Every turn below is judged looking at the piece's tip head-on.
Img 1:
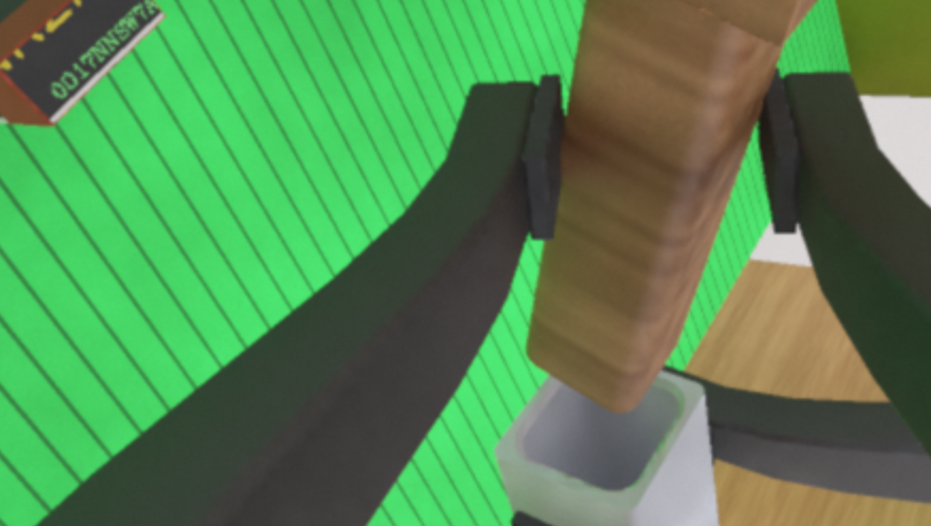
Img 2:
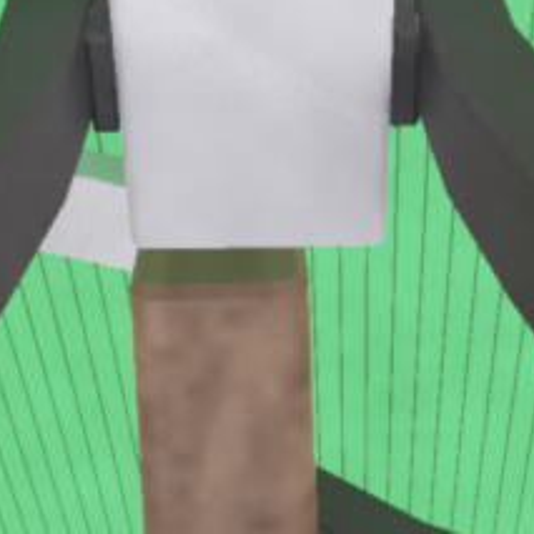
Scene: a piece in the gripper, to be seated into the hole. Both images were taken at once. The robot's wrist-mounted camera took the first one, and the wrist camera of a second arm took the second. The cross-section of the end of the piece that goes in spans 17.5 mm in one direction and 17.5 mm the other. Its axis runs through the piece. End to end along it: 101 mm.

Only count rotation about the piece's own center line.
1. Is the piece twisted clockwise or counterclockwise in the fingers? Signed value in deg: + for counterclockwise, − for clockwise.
29.4

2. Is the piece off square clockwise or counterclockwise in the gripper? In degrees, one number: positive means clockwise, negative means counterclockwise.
-29.4
